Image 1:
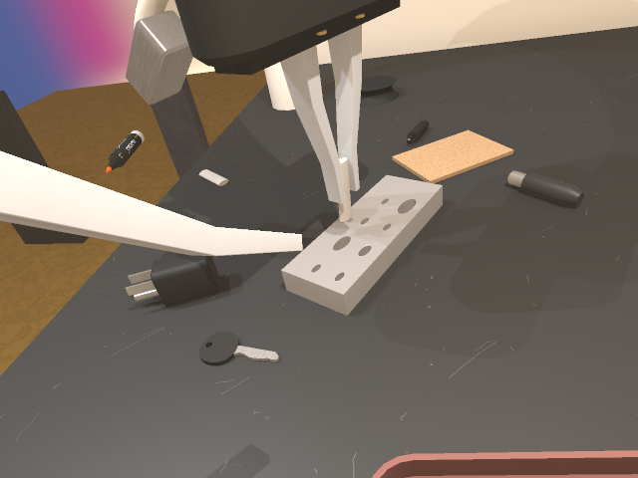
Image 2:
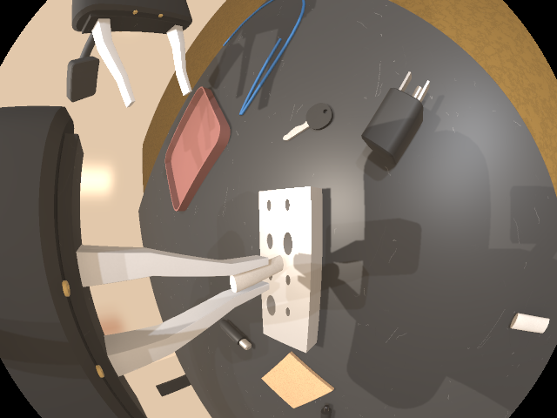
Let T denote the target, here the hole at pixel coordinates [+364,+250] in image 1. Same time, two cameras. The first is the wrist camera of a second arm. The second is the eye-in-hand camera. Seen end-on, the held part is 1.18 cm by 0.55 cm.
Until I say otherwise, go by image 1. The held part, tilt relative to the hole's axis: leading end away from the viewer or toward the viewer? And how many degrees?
4° toward

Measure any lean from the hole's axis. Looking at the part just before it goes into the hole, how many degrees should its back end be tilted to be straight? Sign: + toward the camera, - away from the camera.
+4°

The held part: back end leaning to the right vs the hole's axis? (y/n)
Yes

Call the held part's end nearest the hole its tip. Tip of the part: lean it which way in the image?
Right

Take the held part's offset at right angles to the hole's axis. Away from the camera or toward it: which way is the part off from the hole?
away

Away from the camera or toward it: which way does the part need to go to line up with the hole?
toward
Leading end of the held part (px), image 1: [345, 218]
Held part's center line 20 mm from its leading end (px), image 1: [343, 192]
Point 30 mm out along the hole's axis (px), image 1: [359, 211]
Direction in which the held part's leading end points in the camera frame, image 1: [0.10, 0.84, 0.53]
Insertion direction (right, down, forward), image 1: [0.16, 0.80, 0.57]
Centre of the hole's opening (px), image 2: [269, 241]
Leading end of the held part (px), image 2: [280, 262]
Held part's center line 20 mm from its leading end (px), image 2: [260, 272]
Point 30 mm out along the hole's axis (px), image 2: [240, 247]
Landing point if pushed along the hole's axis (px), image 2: [290, 259]
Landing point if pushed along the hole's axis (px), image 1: [348, 233]

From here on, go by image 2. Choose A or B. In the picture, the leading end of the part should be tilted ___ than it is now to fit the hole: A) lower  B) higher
A
